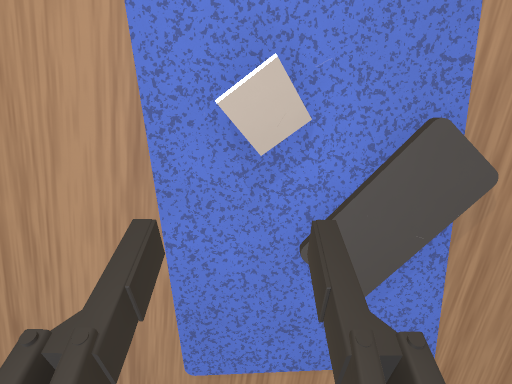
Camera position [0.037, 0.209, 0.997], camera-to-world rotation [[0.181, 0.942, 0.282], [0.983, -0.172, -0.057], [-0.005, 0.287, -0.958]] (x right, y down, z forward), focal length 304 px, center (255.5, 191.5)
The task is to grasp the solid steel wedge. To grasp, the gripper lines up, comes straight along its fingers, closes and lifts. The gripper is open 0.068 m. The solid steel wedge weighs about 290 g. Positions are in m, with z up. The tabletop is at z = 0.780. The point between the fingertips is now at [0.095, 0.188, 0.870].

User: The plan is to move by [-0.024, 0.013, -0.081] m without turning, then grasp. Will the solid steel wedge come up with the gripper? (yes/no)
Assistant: no

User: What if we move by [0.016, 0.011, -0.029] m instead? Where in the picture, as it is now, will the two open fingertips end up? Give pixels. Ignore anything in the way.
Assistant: [203, 236] and [324, 236]

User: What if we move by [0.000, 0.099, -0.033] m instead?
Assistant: [355, 181] and [480, 181]
